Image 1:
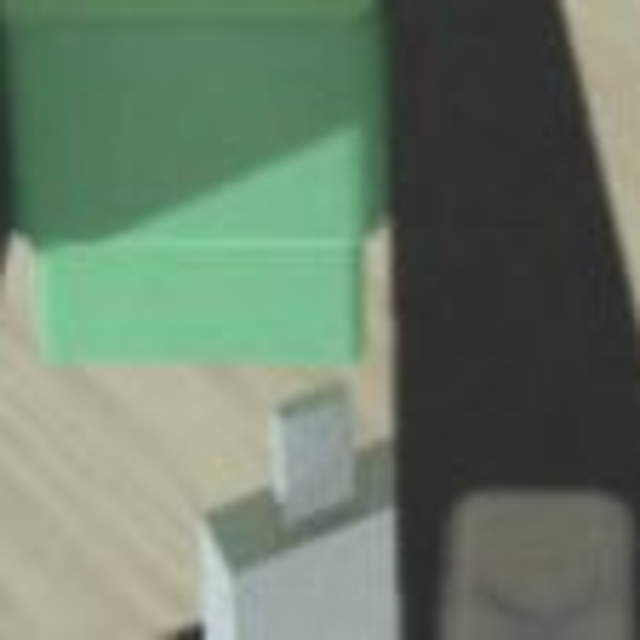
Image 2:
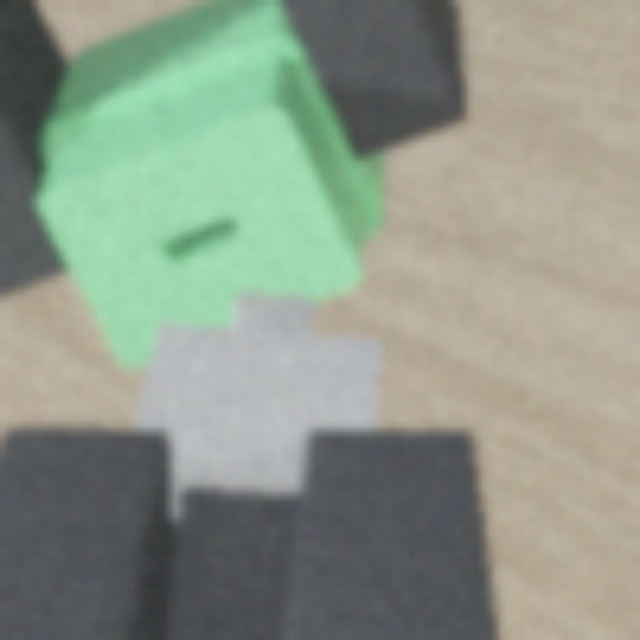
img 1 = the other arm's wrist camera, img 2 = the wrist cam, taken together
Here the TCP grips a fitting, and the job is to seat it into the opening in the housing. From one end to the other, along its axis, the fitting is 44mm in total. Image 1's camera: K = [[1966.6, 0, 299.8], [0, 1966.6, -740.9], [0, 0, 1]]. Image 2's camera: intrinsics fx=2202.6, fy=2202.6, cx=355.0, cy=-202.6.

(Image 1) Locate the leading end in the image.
(312, 399)

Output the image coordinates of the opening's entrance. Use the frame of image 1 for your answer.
(209, 268)

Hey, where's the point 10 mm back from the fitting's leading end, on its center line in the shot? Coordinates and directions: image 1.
(315, 525)

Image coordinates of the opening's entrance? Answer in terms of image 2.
(200, 240)

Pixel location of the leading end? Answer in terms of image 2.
(275, 302)

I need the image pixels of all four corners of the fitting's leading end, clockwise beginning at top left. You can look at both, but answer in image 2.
(236, 290), (316, 296), (315, 314), (235, 308)

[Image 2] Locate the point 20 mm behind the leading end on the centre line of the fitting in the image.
(253, 472)

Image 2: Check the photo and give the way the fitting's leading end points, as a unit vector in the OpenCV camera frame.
[0.03, -0.29, 0.96]

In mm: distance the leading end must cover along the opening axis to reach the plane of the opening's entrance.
11.1 mm

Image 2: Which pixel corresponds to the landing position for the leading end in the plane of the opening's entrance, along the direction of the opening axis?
(285, 225)

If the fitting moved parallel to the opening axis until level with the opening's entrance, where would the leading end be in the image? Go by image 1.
(308, 254)

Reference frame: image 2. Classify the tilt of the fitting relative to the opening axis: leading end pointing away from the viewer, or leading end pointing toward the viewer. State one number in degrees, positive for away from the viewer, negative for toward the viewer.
0

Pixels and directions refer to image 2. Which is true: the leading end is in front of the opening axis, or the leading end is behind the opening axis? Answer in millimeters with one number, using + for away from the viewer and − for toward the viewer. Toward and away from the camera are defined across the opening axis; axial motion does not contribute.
-2.3

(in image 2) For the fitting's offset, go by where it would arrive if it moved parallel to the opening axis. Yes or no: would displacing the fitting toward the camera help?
No

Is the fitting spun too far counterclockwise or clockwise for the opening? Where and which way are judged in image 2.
Clockwise

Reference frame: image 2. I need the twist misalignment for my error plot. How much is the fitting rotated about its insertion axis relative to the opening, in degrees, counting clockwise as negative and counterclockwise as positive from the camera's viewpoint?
-27°

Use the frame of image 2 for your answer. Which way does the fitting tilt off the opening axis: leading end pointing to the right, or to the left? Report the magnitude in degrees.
0 degrees
